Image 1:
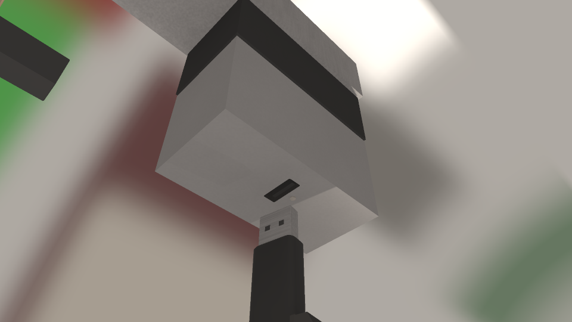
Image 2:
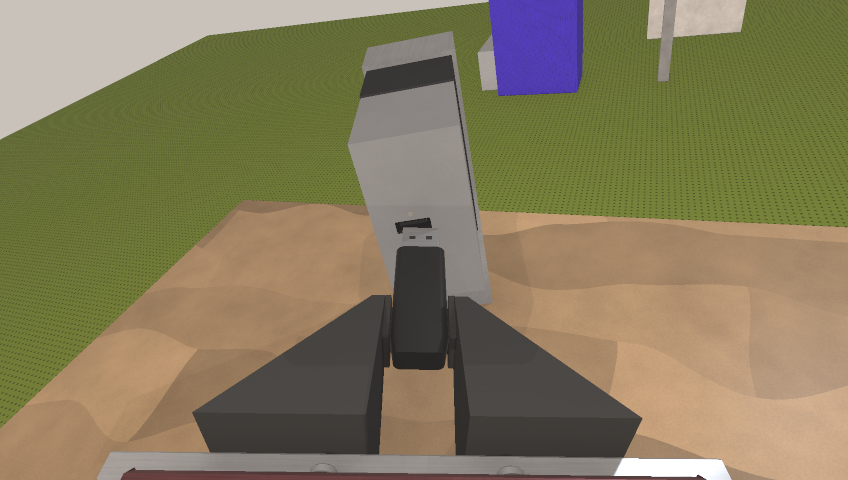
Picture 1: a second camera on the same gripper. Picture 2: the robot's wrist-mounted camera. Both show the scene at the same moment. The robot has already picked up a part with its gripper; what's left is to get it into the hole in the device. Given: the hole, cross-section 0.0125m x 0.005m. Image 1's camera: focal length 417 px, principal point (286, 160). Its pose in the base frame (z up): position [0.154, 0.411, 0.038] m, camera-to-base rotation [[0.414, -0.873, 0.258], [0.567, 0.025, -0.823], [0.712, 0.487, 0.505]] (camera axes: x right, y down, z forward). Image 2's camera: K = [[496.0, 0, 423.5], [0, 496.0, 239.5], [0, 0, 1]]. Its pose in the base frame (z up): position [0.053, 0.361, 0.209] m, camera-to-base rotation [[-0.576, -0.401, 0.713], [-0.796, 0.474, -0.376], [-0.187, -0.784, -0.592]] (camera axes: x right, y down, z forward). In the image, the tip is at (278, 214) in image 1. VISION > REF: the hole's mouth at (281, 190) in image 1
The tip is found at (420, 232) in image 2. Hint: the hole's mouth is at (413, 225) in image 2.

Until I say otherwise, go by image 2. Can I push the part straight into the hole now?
No. Twist the part 12 deg counterclockwise, as seen from its back end. Shift the part 2.5 mm left and 2.3 mm to the far side. Then slide it straight in.
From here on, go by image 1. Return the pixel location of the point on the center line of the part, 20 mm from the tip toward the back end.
(277, 269)
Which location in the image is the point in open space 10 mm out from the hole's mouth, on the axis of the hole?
(281, 215)
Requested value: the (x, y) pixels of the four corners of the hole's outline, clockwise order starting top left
(263, 196), (289, 178), (300, 185), (274, 202)
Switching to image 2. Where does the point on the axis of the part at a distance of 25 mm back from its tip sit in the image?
(420, 282)
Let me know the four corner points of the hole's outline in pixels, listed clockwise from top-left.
(394, 222), (429, 217), (432, 228), (397, 234)
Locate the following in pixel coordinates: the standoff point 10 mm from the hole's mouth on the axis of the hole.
(413, 243)
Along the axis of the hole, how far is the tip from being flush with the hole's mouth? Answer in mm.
7.1 mm
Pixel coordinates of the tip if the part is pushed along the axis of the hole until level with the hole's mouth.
(421, 220)
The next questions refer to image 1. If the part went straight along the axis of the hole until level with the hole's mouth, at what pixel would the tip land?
(279, 197)
